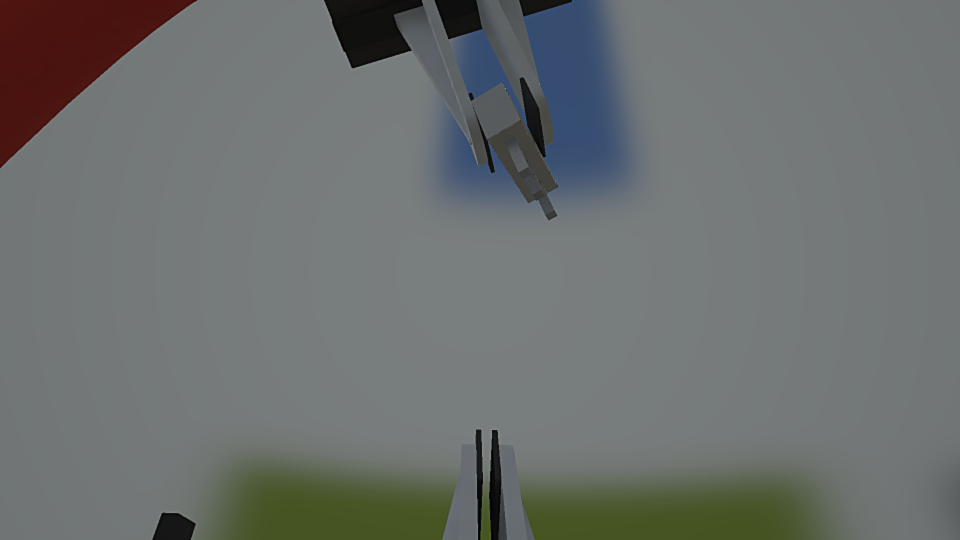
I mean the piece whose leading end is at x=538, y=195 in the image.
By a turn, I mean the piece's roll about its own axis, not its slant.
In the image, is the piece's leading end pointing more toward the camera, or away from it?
toward

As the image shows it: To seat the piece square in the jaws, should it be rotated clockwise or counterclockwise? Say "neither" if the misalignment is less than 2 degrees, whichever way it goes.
clockwise

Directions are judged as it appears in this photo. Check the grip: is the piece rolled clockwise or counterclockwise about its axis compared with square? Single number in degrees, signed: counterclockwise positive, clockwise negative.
16

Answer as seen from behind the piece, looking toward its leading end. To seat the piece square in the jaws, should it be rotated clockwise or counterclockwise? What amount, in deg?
16 degrees counterclockwise

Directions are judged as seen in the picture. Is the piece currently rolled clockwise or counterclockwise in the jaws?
counterclockwise
